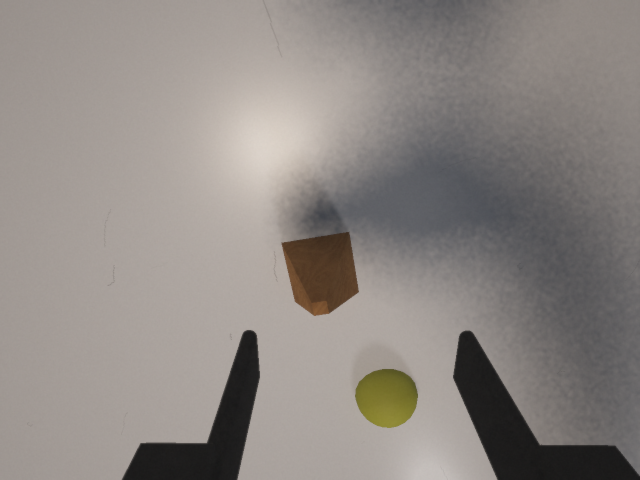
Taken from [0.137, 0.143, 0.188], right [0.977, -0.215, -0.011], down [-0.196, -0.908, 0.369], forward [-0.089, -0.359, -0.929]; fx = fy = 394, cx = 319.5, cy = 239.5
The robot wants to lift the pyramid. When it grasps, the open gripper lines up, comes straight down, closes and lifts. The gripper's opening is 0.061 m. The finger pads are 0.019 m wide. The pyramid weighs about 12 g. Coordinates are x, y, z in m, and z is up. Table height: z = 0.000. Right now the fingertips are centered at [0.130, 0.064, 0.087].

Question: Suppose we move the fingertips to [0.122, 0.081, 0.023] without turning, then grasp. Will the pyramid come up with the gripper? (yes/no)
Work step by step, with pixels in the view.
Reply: Open fingertips: [251, 235] and [388, 235]
Their height above the table: 0.023 m
Way in: clear.
Between the pads: nothing. They close 0.007 m to the side of it.
Answer: no
